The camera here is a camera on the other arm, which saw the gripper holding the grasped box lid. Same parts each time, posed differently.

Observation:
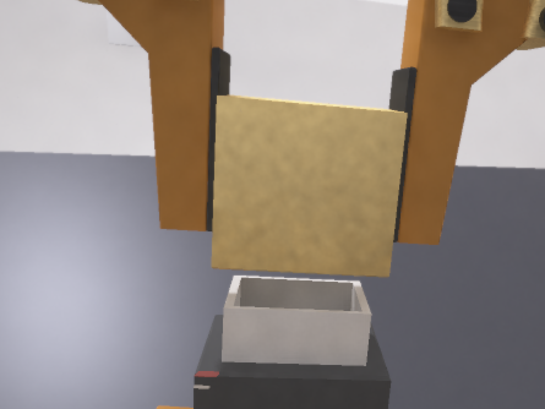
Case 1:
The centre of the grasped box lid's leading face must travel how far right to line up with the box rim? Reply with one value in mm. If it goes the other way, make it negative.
0.0

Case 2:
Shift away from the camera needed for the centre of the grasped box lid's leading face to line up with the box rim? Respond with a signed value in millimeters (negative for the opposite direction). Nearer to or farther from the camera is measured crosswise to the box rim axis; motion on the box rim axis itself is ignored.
0.0

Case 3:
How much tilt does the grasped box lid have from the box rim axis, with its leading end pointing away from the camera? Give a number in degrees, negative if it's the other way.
0

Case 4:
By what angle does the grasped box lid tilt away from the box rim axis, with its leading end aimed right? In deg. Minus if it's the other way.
0

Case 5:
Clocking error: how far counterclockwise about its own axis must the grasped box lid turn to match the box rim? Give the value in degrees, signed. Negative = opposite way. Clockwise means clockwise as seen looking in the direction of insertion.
0

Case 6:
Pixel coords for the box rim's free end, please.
[298, 293]

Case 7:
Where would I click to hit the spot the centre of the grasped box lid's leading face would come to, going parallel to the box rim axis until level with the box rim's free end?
[298, 293]

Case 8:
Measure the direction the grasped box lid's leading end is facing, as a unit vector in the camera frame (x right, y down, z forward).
[-0.09, 0.97, 0.22]

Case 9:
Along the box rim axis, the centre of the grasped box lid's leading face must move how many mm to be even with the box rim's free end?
7.4 mm

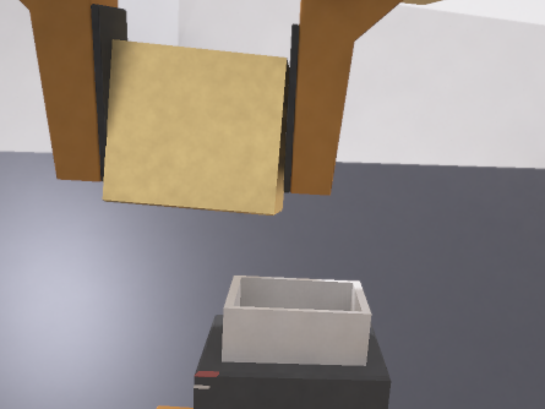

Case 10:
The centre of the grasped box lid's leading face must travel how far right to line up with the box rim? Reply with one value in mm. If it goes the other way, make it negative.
18.6

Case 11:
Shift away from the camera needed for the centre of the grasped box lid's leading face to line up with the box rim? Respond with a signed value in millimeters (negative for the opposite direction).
-9.8

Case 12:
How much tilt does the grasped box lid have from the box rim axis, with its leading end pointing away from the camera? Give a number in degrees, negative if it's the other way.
-10

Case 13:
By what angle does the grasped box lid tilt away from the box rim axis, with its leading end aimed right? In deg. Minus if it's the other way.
-2

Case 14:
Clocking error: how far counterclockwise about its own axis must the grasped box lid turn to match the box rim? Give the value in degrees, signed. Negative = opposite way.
4

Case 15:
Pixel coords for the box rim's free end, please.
[298, 293]

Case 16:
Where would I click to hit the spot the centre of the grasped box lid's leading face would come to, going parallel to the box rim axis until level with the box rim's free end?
[200, 273]

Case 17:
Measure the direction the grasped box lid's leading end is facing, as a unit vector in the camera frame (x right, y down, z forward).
[-0.09, 0.99, 0.05]

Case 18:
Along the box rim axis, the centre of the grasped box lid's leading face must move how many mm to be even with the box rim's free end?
13.4 mm

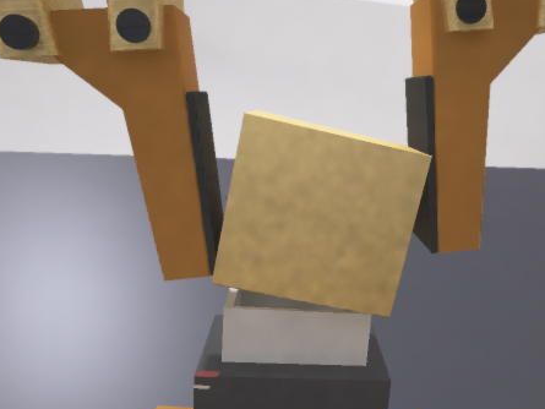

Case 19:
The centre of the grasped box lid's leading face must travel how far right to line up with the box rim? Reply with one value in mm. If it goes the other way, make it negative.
-0.7

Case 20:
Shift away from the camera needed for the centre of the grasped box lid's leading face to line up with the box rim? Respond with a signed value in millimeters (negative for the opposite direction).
2.7

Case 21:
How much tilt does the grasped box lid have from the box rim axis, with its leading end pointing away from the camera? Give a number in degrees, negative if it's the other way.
-1

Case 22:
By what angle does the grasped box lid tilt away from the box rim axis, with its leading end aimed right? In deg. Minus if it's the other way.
-8

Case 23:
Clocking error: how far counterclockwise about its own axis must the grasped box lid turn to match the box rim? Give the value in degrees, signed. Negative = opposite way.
2

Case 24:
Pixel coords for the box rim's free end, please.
[298, 293]

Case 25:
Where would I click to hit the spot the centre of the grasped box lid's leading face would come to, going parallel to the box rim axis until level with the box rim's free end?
[301, 298]

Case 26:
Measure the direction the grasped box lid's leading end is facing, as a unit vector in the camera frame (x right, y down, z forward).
[-0.23, 0.95, 0.20]

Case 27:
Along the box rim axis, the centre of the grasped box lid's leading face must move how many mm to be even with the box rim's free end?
3.4 mm

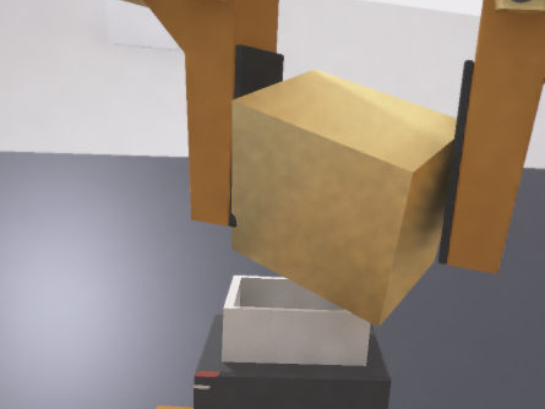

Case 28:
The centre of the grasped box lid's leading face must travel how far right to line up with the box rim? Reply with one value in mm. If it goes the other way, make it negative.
-6.1

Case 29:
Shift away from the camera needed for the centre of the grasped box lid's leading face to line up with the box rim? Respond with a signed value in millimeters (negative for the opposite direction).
4.0

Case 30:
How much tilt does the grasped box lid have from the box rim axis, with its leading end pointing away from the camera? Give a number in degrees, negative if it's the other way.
21

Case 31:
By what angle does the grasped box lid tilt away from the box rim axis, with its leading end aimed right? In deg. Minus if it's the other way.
-2

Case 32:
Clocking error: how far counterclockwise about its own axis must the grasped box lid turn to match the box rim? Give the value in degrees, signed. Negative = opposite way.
35

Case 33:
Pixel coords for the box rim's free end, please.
[298, 293]

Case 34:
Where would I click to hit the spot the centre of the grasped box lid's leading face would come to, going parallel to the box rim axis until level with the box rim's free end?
[331, 303]

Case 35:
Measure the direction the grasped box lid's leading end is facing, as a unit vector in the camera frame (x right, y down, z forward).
[-0.13, 0.82, 0.56]

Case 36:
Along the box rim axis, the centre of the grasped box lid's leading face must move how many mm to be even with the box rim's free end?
8.8 mm

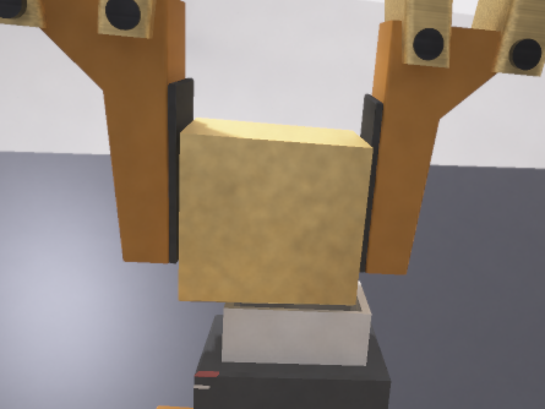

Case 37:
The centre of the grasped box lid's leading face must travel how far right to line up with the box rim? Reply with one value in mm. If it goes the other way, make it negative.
5.6

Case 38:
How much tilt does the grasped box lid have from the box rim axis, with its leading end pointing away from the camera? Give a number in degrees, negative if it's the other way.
3

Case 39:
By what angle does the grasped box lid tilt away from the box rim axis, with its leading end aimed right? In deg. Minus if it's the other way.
0

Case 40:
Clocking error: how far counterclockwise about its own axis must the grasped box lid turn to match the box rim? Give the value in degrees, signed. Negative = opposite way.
-3

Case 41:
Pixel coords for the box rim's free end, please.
[298, 293]

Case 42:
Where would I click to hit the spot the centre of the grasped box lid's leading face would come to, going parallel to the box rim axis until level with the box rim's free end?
[268, 291]

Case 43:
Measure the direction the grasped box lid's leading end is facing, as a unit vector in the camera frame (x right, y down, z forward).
[-0.10, 0.95, 0.28]

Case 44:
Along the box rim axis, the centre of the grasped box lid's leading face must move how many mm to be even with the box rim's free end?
2.3 mm

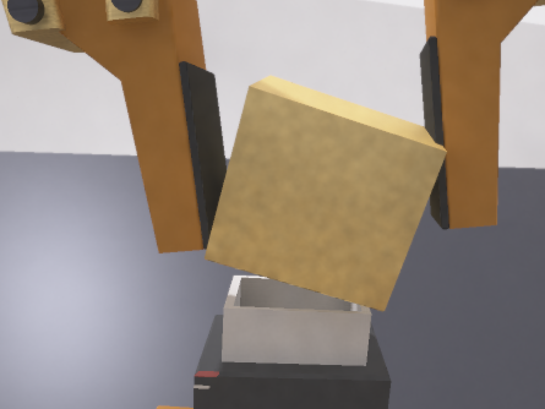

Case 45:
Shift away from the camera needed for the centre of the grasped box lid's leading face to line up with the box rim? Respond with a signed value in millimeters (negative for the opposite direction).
4.9

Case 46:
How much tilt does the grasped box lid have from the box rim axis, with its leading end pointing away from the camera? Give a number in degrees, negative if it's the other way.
7

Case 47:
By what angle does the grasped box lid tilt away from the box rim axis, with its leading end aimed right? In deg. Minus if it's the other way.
-13

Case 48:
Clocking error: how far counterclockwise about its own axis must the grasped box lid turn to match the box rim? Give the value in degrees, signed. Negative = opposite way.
5

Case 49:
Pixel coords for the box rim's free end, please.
[298, 293]

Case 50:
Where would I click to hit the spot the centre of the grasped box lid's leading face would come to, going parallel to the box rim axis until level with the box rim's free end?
[298, 303]

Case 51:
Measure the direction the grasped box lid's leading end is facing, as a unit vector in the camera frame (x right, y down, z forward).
[-0.31, 0.90, 0.31]

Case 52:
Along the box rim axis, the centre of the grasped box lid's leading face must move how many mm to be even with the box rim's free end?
7.9 mm

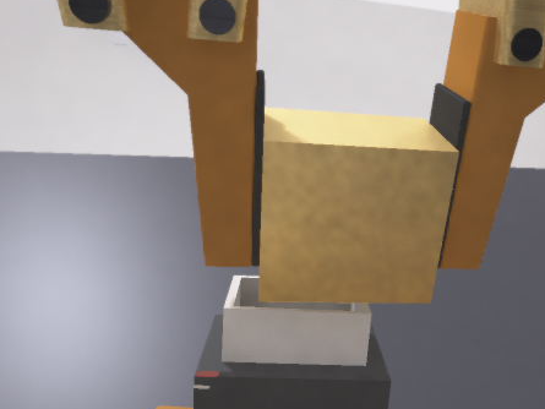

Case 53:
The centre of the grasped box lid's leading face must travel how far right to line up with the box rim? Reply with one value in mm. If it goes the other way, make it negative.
-7.3

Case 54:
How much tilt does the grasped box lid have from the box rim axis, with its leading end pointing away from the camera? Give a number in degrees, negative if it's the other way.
11

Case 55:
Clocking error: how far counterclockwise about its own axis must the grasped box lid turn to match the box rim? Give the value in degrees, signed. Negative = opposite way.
-3

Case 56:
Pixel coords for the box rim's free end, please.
[298, 293]

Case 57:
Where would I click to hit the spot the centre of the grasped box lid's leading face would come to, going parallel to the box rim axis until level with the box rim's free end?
[337, 296]

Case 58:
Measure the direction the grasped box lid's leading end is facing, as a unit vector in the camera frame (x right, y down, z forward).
[-0.10, 0.91, 0.41]

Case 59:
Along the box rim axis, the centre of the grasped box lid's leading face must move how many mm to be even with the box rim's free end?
4.7 mm

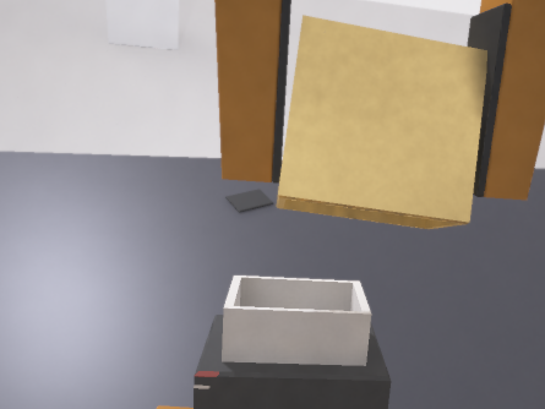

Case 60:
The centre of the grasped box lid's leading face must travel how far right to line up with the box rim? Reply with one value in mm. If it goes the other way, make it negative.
-10.4

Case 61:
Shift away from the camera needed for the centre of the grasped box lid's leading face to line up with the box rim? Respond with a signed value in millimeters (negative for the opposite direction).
6.9

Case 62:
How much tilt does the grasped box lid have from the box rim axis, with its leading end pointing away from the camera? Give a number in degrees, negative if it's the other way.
-17

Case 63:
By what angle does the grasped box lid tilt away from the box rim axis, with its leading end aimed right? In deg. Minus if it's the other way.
-3

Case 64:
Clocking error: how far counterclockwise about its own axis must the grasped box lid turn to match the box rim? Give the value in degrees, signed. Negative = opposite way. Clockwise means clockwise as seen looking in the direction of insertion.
-1

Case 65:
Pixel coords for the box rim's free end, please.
[298, 293]

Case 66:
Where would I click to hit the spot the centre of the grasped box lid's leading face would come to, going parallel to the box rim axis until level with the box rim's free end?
[354, 312]

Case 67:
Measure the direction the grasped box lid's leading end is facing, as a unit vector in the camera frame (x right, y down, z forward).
[-0.13, 0.99, -0.07]

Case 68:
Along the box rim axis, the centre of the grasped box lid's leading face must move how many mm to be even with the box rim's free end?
17.3 mm
